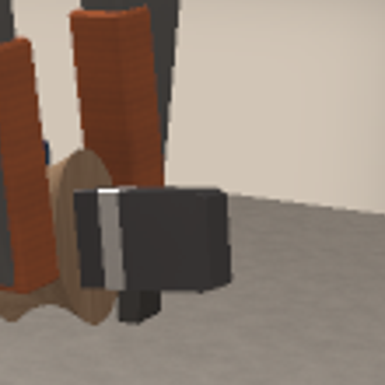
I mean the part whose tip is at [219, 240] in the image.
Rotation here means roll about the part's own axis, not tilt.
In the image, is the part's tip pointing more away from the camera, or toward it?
Toward
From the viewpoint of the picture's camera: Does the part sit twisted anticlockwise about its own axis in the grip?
No
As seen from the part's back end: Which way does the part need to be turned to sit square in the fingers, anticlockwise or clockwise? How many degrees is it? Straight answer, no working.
Clockwise, 9°
